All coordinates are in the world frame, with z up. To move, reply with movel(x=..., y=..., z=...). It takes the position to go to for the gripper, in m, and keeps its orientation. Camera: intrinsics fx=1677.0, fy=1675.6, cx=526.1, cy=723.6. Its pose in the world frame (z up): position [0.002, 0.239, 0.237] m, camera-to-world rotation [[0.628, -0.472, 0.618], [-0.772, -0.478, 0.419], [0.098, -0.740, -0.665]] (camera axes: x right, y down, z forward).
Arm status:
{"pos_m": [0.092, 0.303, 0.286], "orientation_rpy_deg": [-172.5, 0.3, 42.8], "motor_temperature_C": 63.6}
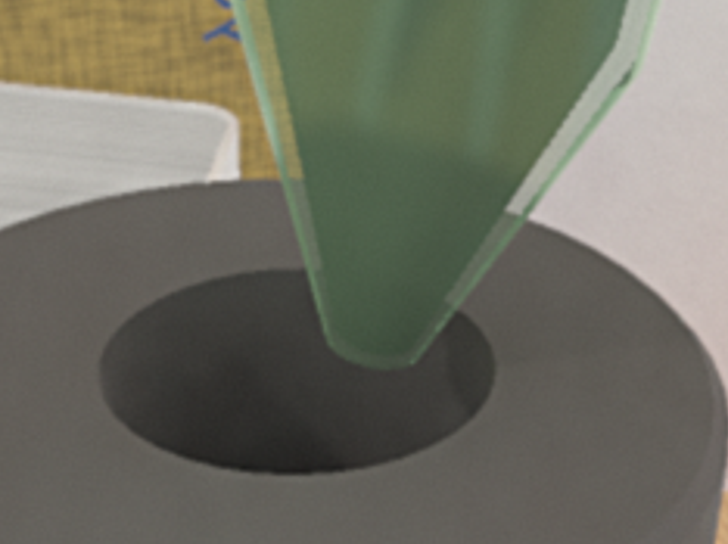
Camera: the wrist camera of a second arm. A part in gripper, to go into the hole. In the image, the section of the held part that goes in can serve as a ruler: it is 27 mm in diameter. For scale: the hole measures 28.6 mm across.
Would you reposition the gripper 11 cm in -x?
movel(x=-0.018, y=0.303, z=0.286)

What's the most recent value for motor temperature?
63.6 C
